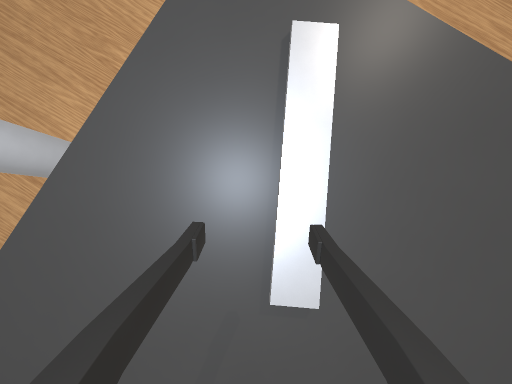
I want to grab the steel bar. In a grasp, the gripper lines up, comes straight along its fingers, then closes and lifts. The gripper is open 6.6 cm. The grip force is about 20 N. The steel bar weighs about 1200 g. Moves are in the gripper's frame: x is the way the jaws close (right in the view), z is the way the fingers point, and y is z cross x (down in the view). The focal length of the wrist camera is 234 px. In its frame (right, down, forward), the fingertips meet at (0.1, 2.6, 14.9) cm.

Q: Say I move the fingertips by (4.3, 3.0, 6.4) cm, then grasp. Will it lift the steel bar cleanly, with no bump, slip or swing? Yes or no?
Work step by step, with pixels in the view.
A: Open fingertips: (267, 230) and (338, 231)
Their height above the table: 0.7 cm
Way in: clear.
The fingers overlap it by 0.9 cm from their tips.
Width at the pads: 4.4 cm
Once gripped, the pads press on it head-on.
Weight: about 1200 g
Center of mass: (304, 162)
That's more twist than the pads can resist.
Answer: No
